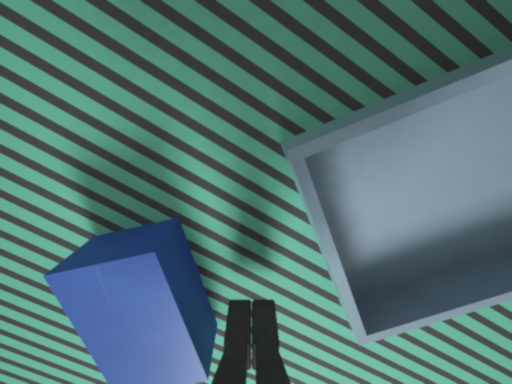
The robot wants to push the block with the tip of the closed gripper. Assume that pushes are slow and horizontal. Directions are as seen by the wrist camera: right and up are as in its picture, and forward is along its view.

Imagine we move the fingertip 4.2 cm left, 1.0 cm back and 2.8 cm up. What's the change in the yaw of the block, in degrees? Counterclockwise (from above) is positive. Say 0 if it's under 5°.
29

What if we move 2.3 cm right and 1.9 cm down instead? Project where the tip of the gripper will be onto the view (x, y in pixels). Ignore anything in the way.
(307, 358)

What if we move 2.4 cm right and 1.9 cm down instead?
(309, 358)
